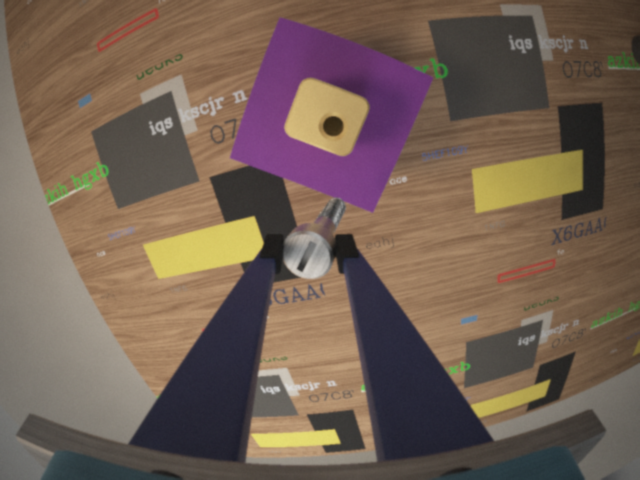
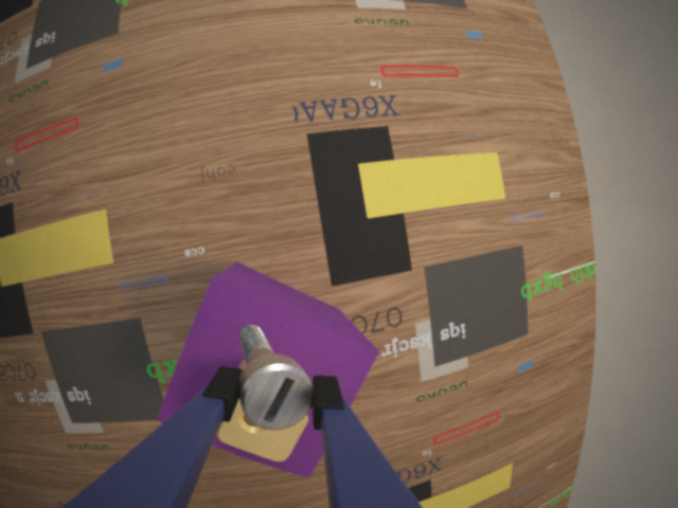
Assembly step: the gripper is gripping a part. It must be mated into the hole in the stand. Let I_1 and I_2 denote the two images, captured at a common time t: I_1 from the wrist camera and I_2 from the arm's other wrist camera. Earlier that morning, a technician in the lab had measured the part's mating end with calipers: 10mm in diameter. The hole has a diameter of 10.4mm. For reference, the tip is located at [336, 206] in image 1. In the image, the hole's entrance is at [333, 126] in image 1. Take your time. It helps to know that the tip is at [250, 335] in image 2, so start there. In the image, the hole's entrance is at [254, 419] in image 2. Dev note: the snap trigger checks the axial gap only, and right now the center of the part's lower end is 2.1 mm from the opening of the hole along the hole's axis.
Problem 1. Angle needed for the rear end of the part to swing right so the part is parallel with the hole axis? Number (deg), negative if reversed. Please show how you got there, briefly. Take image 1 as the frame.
Tip at [336, 206]
50 mm back along its center line: [312, 247]
If it were straight, that would be at [335, 248]
The difference has a component of 24.0 px left
At about 2.7 px/mm, that's 24.0 / 2.7 = 8.9 mm
Its rear end leans asin(8.9 / 50) = 10° that way, so its tip points right
Answer: 10

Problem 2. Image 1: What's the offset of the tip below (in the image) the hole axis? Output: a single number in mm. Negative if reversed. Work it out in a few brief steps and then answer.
Tip at [336, 206], hole at [333, 126]
Gap along the axis ≈ 2.1 mm
Pushed straight in, it lands at [336, 205]
Its miss has a component of 78.9 px down in the image
Scale that way ≈ 1.96 px/mm
Offset = 78.9 / 1.96 = 40.3 mm
Answer: 40.3

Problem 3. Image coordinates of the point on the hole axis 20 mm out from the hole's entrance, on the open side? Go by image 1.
[332, 129]

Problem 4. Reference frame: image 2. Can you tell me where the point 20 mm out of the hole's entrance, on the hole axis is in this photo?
[252, 444]

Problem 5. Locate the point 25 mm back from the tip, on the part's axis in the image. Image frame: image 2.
[259, 356]

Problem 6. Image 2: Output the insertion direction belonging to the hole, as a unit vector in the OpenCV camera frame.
[-0.17, -0.04, 0.98]

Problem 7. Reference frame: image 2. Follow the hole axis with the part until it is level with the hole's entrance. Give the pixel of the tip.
[251, 334]

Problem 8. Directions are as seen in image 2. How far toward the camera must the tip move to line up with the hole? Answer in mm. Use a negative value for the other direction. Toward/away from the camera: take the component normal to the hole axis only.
-39.9

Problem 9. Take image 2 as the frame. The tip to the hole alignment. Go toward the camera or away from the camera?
away
